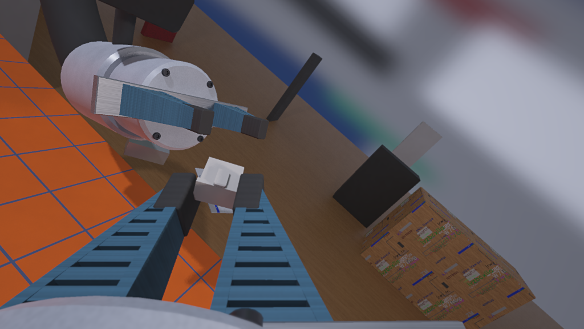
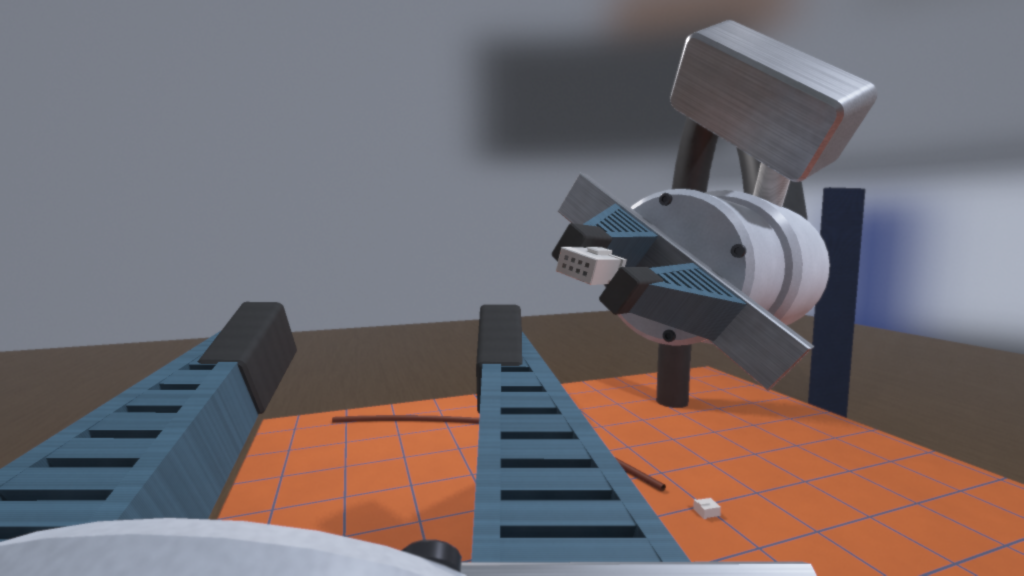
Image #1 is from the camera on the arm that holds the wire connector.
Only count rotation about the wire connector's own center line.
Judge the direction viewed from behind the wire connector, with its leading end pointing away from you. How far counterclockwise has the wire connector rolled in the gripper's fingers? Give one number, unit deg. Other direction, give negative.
-20

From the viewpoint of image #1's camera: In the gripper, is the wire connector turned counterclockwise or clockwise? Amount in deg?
clockwise, 20°

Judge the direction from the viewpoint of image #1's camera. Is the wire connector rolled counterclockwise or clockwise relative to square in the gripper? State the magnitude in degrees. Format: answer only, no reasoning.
clockwise, 20°

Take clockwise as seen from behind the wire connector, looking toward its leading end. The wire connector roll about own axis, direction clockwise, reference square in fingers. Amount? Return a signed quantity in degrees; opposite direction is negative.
20
